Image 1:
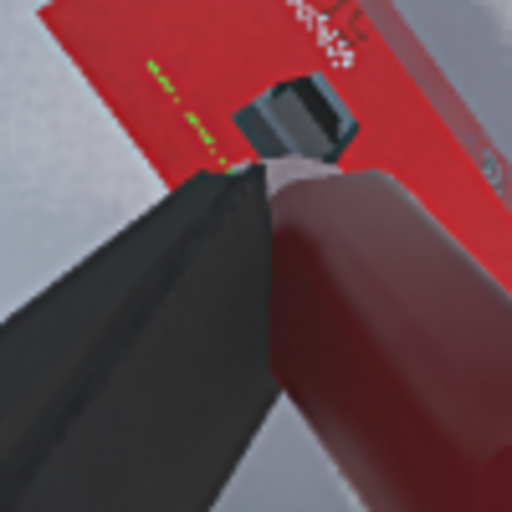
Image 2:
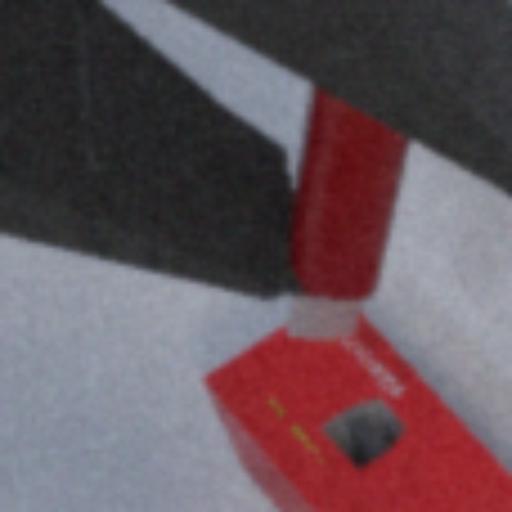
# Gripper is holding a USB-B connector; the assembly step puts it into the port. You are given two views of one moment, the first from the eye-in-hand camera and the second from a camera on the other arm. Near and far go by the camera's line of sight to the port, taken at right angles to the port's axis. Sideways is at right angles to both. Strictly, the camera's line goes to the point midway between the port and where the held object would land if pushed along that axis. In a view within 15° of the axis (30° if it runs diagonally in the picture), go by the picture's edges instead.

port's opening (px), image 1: (300, 128)
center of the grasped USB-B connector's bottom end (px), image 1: (282, 209)
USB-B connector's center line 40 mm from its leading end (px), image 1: (459, 423)
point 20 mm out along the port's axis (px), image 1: (280, 184)
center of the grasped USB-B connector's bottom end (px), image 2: (323, 309)
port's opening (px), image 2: (366, 431)
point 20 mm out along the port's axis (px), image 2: (328, 330)
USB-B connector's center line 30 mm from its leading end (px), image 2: (352, 154)
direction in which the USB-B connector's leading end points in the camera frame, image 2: [-0.26, 0.50, 0.82]
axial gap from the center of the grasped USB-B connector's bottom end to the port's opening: 24.8 mm
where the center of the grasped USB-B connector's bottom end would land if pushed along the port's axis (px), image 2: (370, 435)
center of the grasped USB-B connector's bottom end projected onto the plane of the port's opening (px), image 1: (307, 136)
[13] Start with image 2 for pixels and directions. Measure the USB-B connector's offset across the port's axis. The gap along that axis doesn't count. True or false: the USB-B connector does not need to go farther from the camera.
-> False
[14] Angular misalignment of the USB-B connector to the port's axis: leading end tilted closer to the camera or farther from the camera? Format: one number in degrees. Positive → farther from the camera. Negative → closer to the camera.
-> 12
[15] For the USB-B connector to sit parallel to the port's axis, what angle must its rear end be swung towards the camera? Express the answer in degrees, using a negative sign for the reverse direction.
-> -12
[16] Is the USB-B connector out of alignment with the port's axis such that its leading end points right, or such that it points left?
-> left
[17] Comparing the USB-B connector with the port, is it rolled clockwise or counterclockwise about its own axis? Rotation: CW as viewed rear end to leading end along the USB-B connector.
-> clockwise
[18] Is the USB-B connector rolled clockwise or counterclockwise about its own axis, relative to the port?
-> clockwise
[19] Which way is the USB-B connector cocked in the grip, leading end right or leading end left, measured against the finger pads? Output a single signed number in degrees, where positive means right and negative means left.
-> -35
